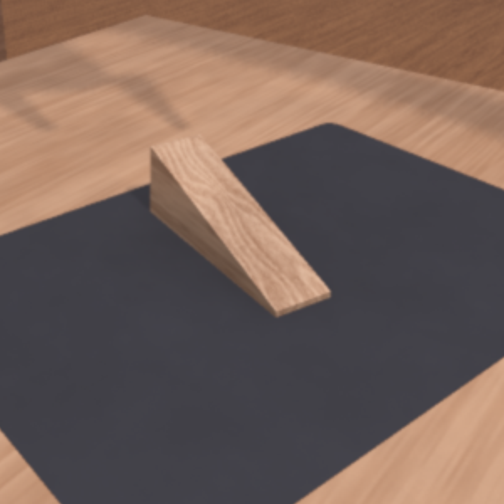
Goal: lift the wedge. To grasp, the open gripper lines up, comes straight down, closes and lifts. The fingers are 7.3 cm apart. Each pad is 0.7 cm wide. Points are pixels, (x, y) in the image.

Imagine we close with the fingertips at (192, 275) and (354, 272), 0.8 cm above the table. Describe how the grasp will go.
It slips out of the fingers as they lift.
